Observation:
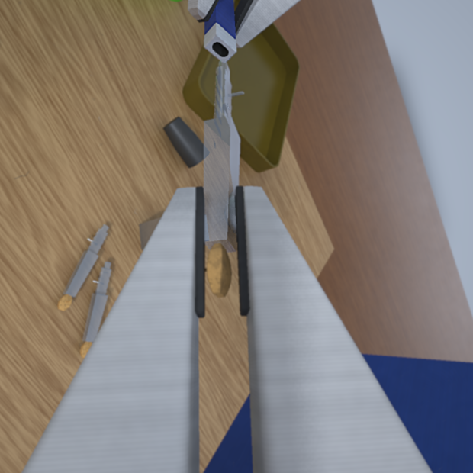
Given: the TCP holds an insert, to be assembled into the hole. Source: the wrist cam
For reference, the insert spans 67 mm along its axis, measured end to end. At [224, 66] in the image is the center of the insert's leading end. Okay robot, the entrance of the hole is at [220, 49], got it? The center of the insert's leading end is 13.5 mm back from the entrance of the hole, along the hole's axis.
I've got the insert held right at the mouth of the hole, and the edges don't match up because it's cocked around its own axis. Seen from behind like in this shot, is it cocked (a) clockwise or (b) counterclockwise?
a

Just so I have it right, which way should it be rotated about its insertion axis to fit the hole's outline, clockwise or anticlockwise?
Anticlockwise

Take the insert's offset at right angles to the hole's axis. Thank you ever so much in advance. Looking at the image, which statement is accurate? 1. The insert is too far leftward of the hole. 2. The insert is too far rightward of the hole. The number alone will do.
2

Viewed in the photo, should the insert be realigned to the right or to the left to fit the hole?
Left

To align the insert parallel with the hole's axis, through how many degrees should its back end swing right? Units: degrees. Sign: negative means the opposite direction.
2
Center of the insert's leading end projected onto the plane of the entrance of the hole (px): [223, 38]
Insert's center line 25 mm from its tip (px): [222, 132]

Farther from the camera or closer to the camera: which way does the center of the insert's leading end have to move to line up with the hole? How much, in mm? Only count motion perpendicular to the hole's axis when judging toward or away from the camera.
3.7 mm farther

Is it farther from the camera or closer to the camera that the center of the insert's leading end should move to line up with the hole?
Farther

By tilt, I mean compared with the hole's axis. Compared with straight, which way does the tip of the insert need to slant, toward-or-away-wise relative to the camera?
Away from the camera
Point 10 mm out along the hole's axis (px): [220, 70]

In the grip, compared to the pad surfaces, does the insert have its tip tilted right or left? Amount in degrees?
2 degrees right
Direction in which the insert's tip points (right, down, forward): [-0.01, -0.89, 0.46]

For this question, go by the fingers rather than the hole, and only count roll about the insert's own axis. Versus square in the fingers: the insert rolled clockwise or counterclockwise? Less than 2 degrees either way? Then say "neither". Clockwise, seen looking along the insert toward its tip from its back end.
Counterclockwise
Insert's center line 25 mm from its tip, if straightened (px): [226, 130]
